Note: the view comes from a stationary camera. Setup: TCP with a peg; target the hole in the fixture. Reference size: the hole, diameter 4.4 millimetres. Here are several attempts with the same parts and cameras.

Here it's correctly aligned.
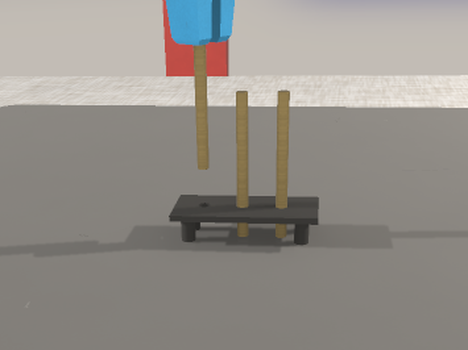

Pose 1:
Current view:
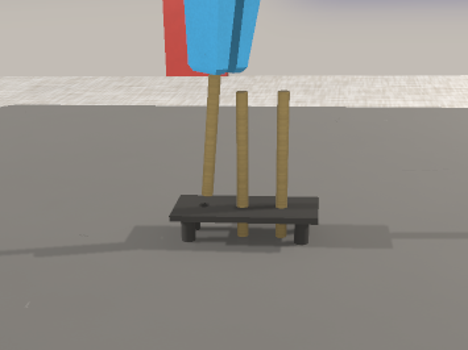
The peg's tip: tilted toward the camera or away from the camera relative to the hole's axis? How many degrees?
0.7 deg toward

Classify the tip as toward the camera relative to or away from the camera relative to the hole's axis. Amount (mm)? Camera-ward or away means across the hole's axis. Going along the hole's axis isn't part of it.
3.4 mm toward

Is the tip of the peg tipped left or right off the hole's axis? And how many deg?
5.1 deg left

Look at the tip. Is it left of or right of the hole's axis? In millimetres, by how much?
1.1 mm right

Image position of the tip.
(207,195)

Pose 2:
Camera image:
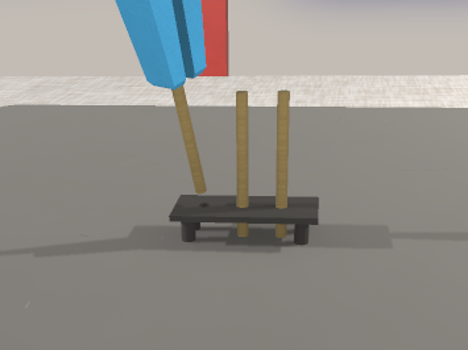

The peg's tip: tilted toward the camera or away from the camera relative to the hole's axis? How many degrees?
12.5 deg away

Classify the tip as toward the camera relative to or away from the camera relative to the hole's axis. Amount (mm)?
0.9 mm away

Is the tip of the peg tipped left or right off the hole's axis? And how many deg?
9.7 deg right

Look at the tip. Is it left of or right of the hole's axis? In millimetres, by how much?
1.0 mm left

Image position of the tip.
(201,191)

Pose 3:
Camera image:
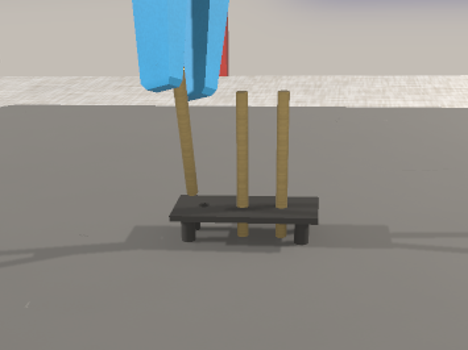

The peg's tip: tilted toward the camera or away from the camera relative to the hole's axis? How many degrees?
26.4 deg away

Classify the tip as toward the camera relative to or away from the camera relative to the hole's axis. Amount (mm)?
3.8 mm toward

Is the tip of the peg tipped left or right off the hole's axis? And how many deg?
3.2 deg right

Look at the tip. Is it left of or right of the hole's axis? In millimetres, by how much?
4.0 mm left

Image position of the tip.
(192,192)

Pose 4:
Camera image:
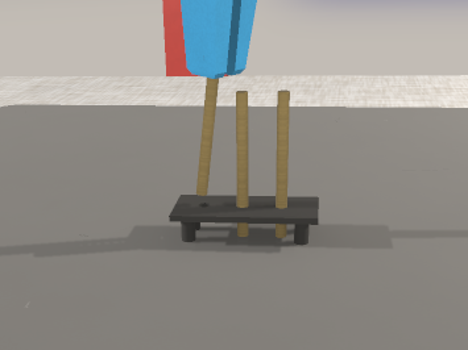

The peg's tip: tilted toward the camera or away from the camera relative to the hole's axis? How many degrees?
1.5 deg away

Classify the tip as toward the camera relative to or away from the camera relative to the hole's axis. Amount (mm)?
1.0 mm away

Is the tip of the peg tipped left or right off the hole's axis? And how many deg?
7.0 deg left

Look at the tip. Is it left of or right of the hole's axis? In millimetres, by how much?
0.9 mm left

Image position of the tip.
(201,194)

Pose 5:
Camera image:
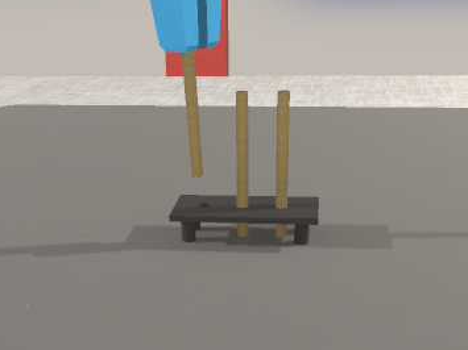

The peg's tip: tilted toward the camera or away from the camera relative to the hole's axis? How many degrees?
1.2 deg toward

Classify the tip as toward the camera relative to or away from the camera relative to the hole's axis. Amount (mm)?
1.8 mm toward

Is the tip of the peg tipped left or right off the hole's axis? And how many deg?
2.4 deg right

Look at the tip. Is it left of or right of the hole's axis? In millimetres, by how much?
2.1 mm left

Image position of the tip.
(197,175)

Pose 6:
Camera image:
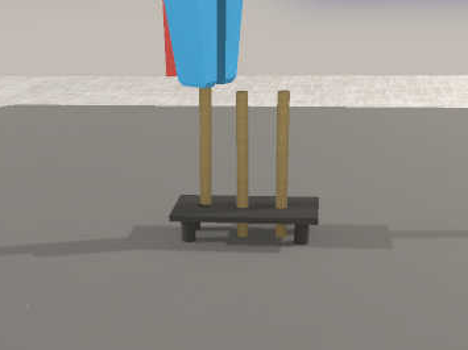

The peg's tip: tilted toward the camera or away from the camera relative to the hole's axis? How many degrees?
1.7 deg away

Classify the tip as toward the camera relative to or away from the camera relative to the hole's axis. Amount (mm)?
1.1 mm away

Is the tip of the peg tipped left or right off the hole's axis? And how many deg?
1.3 deg left

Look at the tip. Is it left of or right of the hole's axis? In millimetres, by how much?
0.5 mm right

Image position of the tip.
(205,203)

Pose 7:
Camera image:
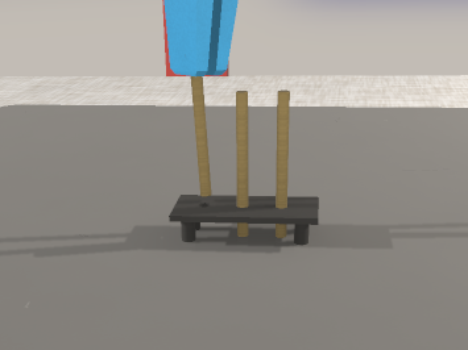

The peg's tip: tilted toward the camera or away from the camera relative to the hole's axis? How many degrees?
6.9 deg toward

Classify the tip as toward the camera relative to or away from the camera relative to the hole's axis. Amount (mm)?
4.3 mm away

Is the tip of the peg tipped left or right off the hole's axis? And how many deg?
2.8 deg right

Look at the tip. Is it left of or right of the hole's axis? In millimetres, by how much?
0.7 mm right

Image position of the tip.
(206,195)
